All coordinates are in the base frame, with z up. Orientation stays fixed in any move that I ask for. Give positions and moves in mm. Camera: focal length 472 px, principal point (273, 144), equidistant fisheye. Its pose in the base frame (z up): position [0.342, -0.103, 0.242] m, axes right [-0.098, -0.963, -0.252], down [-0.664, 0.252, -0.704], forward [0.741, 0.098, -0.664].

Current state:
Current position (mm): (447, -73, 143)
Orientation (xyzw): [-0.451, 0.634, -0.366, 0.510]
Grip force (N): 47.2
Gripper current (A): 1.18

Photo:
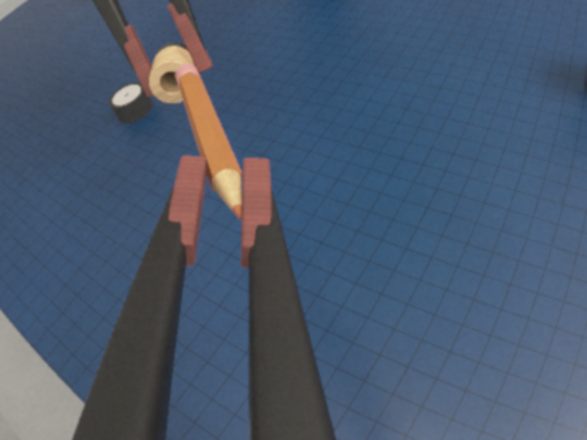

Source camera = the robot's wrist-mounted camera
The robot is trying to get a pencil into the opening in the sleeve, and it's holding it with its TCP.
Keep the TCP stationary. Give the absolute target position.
(447, -73, 143)

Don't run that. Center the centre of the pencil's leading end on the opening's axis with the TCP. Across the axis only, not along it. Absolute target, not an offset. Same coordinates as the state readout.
(445, -62, 136)
